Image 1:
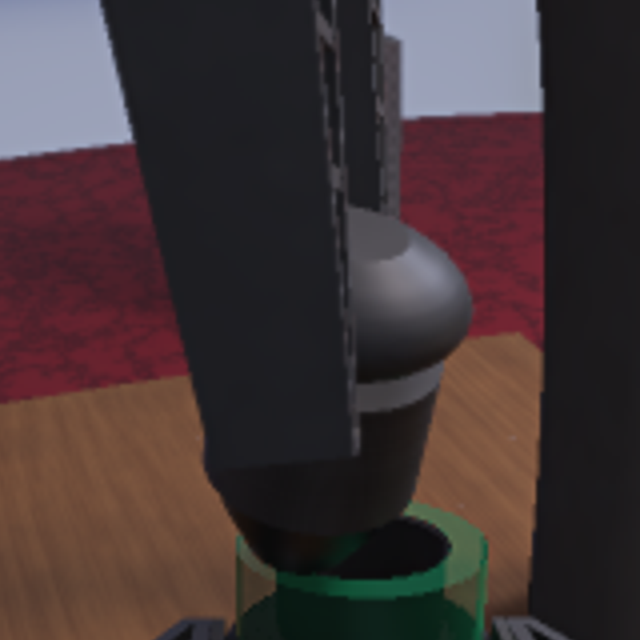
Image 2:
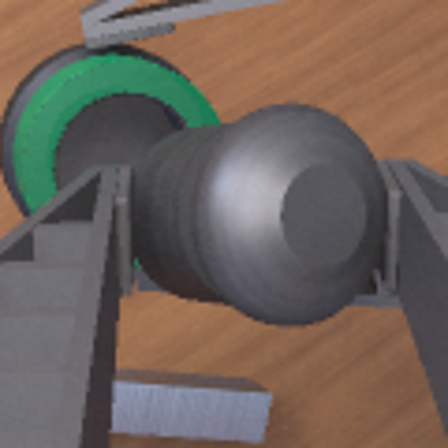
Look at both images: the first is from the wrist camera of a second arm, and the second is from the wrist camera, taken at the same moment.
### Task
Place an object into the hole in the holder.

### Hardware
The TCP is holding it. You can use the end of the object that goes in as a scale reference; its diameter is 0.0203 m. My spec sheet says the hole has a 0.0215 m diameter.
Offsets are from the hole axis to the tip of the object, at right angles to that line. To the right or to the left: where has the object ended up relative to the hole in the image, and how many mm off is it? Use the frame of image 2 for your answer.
To the right, 6.0 mm
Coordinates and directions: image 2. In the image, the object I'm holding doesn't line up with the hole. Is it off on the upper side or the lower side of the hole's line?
lower
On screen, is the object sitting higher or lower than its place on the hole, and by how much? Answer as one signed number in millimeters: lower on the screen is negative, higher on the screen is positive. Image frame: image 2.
-7.2 mm
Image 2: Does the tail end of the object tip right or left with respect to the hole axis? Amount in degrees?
right, 14°
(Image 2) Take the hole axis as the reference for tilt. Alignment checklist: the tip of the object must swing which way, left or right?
right
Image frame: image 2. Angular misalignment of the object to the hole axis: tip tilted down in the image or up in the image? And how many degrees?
down, 10°
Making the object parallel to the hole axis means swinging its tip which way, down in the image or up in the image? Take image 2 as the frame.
up
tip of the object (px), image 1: [297, 541]
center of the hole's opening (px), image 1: [362, 542]
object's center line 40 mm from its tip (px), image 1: [346, 253]
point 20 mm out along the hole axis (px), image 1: [365, 391]
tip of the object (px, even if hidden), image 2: [168, 213]
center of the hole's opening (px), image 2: [126, 166]
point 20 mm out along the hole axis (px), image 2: [154, 189]
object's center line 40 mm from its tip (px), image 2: [312, 215]
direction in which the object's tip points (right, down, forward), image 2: [-0.44, -0.01, 0.90]
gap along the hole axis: 2.0 mm
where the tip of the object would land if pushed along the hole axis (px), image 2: [165, 211]
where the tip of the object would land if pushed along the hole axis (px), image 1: [297, 556]
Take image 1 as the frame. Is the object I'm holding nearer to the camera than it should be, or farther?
It's nearer than it should be.
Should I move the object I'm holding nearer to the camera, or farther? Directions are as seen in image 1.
I should move it farther.
